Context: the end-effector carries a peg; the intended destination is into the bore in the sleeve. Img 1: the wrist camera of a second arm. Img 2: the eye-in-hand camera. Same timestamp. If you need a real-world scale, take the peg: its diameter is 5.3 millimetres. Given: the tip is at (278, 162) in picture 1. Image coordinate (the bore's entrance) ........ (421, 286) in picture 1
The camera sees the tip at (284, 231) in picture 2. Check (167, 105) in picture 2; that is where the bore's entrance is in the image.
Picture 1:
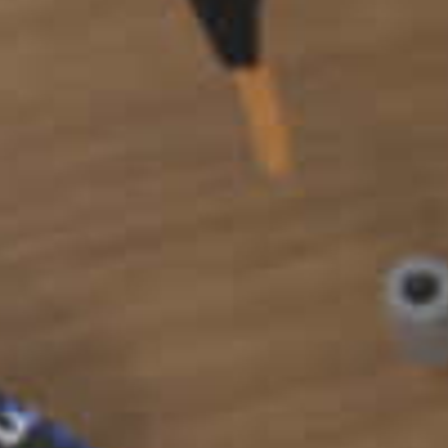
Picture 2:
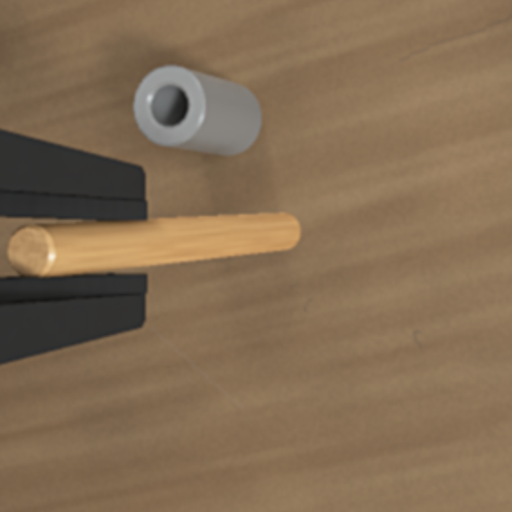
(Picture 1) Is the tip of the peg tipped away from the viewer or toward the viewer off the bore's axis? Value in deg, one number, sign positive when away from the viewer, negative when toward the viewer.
-3

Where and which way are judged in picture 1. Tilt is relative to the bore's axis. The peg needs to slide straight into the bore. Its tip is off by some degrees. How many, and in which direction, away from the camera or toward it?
3 degrees, toward the camera.

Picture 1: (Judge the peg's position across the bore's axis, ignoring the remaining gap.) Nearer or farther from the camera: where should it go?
nearer

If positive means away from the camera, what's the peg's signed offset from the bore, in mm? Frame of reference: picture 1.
+25.0 mm
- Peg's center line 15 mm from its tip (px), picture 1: (264, 112)
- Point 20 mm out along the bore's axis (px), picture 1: (411, 231)
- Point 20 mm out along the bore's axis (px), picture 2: (88, 87)
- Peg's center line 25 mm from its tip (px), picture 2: (192, 238)
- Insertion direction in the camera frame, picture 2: [0.24, 0.00, 0.97]
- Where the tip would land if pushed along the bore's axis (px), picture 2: (311, 232)
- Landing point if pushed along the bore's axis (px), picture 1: (285, 187)
